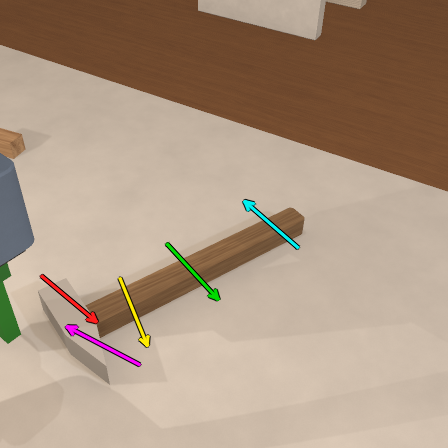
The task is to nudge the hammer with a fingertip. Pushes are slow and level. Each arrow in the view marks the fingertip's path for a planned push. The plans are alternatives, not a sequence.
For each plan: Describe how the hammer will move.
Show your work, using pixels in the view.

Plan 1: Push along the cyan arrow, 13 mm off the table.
Center of mass: (93, 315)
Path: (297, 247) to (244, 201)
Looking along the push, its line passes 206 mm right of the center of mass.
Pushing on the right turns it counterclockwise.
Answer: It slides, and turns counterclockwise by about 20° (seen from above).

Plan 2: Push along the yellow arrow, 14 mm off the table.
Center of mass: (93, 315)
Path: (120, 278) to (147, 345)
Looking along the push, its line passes 34 mm left of the center of mass.
Pushing on the left turns it clockwise.
Answer: It slides, and turns clockwise by about 60° (seen from above).

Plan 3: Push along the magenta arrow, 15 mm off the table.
Center of mass: (93, 315)
Path: (139, 364) to (67, 326)
Looking along the push, its line passes 22 mm left of the center of mass.
Pushing on the left turns it clockwise.
Answer: It slides, and turns clockwise by about 35° (seen from above).
